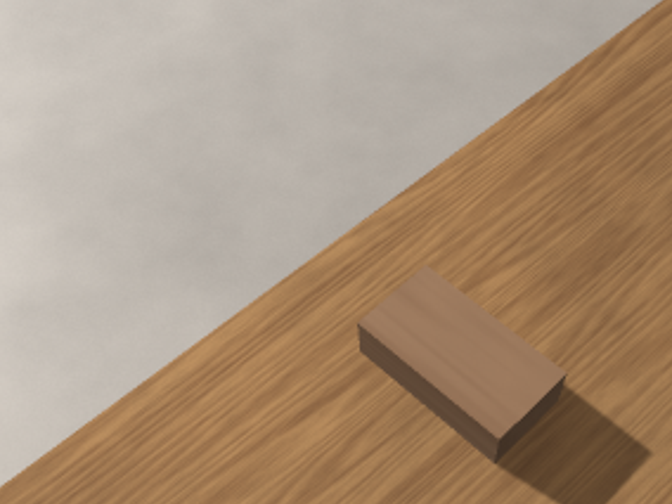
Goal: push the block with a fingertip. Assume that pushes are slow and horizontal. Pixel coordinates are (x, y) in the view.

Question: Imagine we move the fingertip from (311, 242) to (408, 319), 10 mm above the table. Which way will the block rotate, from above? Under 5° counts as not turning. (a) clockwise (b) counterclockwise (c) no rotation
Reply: c
